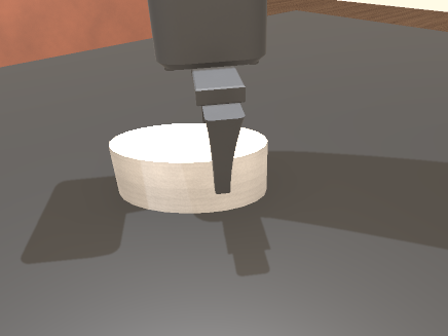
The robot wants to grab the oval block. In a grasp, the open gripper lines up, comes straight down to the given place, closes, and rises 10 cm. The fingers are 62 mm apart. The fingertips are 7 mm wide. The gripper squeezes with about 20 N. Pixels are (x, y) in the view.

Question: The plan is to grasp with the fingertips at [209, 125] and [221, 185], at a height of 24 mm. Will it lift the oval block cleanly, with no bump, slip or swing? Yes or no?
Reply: Yes
